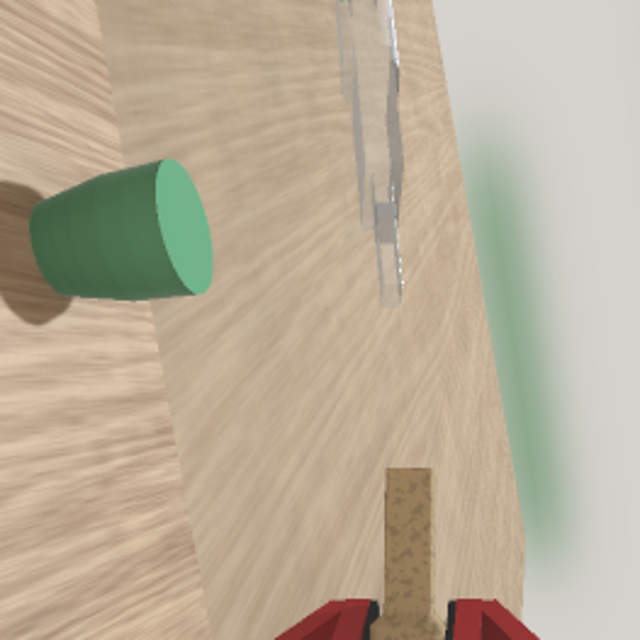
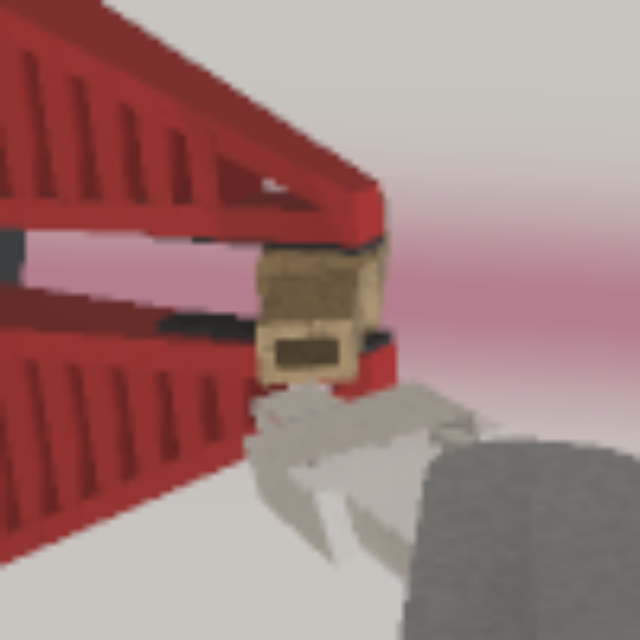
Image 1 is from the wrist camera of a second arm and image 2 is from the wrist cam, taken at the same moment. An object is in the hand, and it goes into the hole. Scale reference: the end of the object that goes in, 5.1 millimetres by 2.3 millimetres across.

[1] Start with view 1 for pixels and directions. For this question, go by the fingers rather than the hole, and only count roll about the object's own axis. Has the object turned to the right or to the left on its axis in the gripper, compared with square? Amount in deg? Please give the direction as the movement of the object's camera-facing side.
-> right, 18 degrees
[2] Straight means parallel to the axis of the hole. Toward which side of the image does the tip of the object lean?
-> Right
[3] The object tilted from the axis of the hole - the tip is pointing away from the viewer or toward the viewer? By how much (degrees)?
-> toward, 19 degrees
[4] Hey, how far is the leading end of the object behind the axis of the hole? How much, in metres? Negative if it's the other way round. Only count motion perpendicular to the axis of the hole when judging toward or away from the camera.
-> 0.000
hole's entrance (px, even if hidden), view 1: x=411, y=472
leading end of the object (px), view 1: x=391, y=296
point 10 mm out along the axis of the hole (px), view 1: x=412, y=388
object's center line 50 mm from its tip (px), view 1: x=363, y=7
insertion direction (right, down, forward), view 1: [0.00, 0.99, -0.12]
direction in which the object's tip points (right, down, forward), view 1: [0.13, 0.90, -0.43]
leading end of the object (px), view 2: x=285, y=404
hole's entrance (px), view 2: x=306, y=352
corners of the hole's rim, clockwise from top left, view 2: x=272, y=340, x=336, y=335, x=339, y=365, x=275, y=369
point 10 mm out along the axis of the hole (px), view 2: x=297, y=389
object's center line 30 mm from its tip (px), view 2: x=397, y=480
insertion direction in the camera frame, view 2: [-0.02, -0.36, 0.93]
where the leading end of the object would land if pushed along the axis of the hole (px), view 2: x=303, y=324
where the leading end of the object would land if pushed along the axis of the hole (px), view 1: x=390, y=472
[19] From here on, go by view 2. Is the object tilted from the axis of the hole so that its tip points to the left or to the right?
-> left
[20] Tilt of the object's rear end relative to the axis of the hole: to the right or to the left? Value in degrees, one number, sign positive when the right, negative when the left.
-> 15
